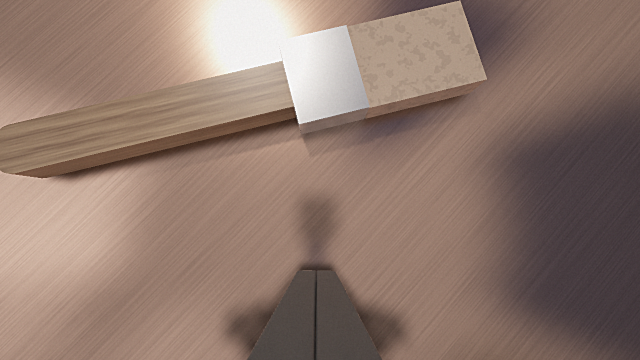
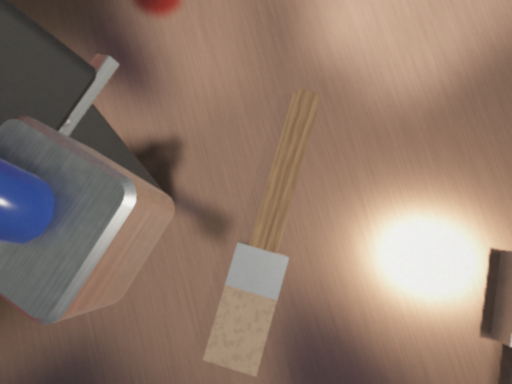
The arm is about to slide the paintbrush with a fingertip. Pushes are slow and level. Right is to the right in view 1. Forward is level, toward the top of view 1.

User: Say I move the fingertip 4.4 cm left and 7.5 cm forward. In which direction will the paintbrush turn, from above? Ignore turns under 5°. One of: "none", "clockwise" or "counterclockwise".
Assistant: clockwise

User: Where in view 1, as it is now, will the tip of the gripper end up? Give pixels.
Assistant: (204, 76)

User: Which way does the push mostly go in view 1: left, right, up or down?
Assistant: up

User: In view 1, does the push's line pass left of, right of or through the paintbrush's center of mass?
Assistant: Left of it

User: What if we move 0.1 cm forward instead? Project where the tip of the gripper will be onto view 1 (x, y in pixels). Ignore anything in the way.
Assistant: (316, 272)
